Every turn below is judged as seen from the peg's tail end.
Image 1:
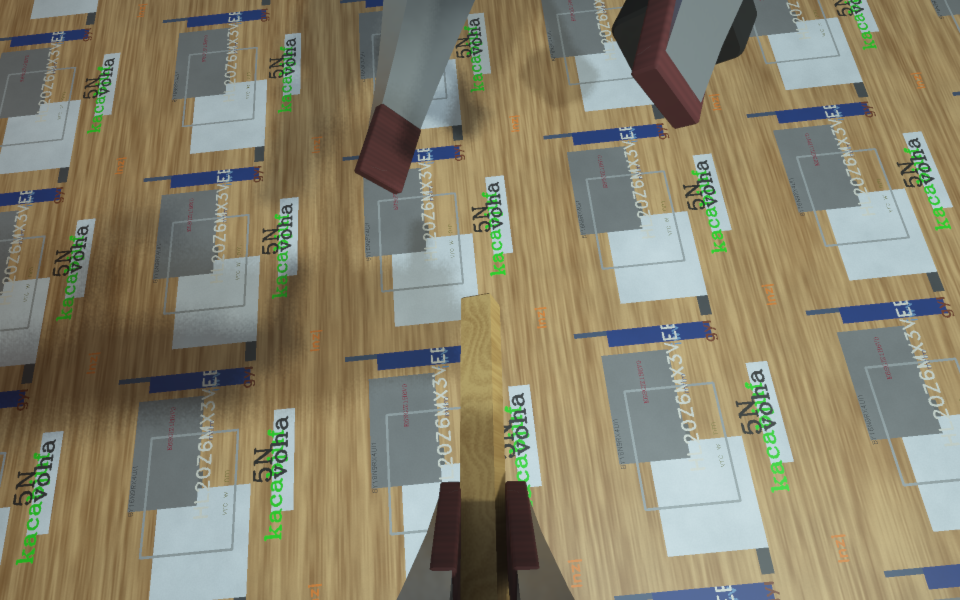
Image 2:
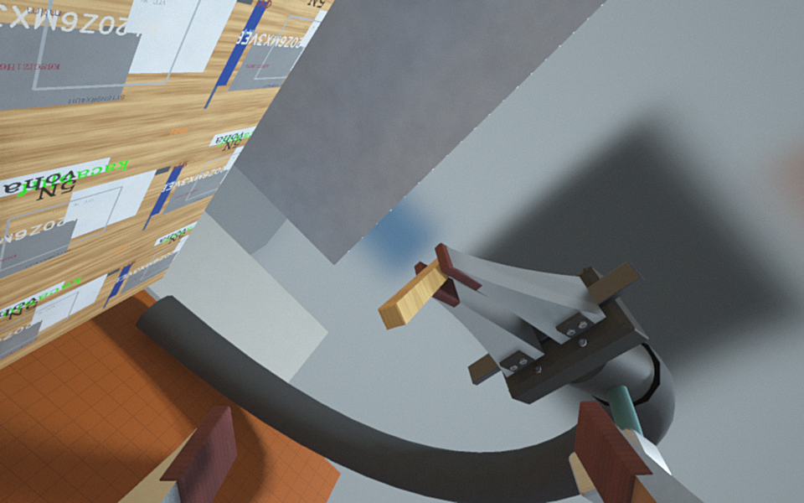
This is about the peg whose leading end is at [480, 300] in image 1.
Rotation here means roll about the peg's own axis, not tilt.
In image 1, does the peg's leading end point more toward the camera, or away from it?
away

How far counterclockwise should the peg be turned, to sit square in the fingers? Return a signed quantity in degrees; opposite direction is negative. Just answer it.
-19.6

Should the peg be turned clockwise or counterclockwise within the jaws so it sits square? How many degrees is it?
clockwise, 19.6 degrees
